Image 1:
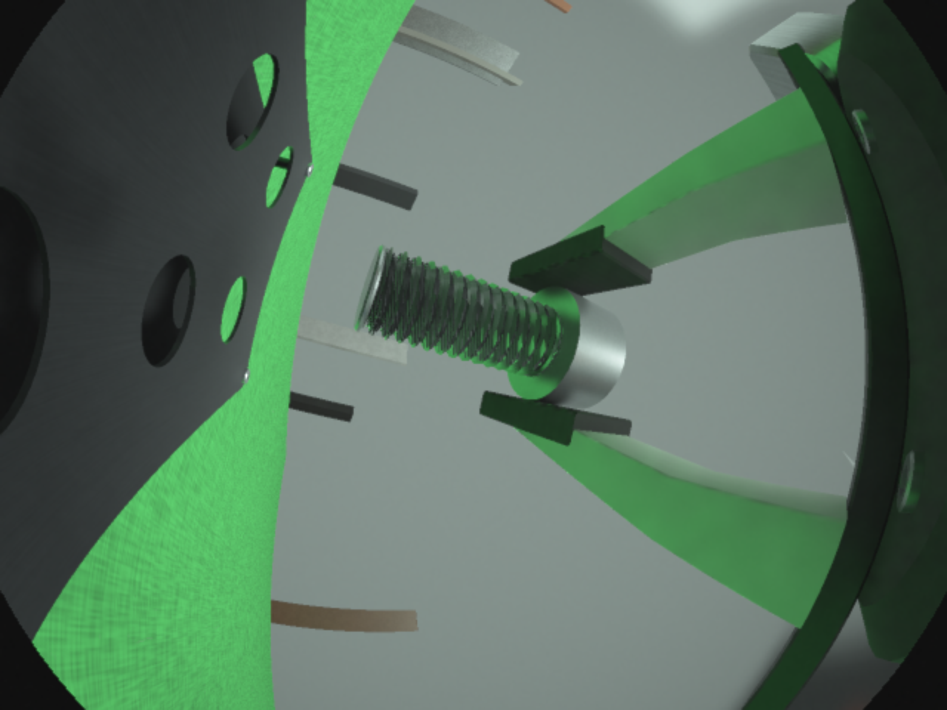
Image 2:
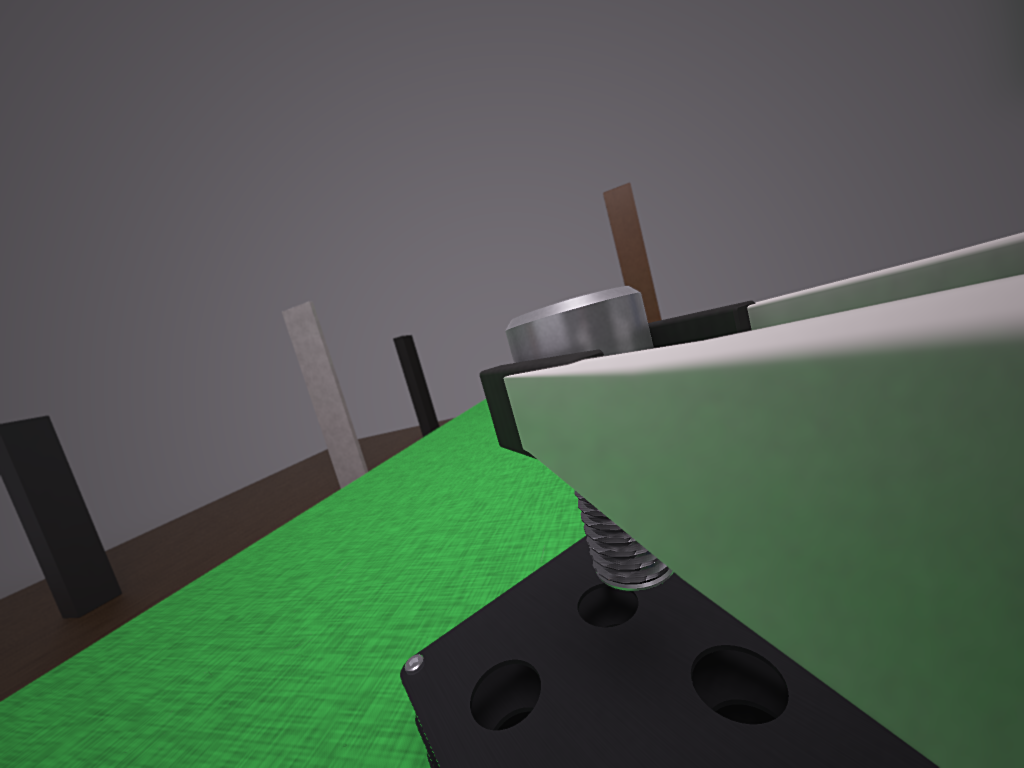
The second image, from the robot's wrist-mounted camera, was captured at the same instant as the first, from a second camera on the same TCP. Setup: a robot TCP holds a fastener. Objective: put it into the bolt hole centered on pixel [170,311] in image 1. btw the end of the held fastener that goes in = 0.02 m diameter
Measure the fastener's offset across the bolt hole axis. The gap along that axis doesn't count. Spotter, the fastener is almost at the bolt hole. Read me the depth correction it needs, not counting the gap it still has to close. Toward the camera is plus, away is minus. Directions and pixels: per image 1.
+9 mm

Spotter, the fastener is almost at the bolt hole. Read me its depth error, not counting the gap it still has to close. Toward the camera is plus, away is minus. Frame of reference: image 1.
-9 mm

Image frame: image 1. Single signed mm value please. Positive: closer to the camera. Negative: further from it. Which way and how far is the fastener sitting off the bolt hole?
-9

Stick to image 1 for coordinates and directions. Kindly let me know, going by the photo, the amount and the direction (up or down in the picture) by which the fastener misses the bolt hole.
Up, 15 mm

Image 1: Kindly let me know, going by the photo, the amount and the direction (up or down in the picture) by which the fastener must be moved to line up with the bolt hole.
Down, 15 mm

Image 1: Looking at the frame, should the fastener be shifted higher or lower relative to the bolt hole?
Lower
